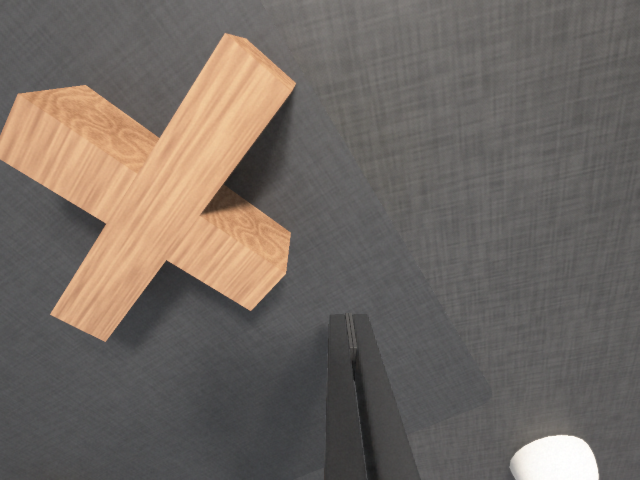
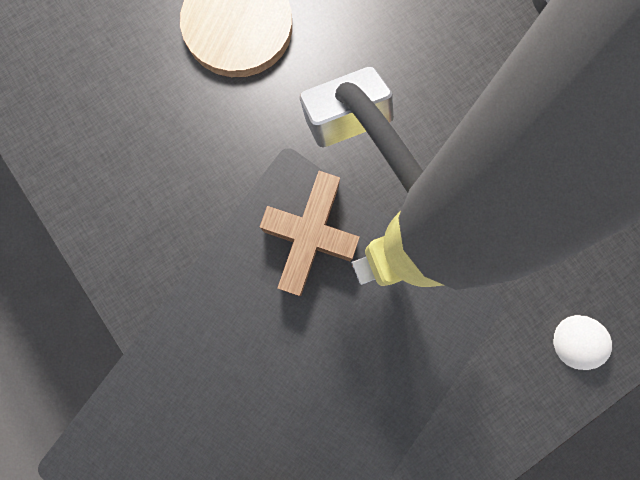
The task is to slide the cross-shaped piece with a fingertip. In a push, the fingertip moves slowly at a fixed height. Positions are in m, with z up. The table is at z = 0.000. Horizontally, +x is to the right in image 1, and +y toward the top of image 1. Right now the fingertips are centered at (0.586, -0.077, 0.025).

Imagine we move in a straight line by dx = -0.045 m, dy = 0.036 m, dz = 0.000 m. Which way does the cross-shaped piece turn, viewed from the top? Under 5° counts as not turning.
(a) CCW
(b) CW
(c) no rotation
c
